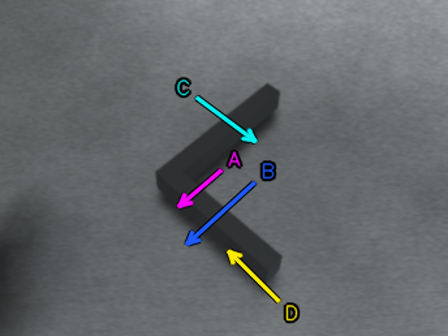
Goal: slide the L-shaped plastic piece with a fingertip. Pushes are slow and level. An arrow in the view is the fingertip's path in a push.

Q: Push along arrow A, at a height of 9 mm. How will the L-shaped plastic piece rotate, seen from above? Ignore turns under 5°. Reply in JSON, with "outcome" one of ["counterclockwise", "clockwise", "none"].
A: {"outcome": "none"}
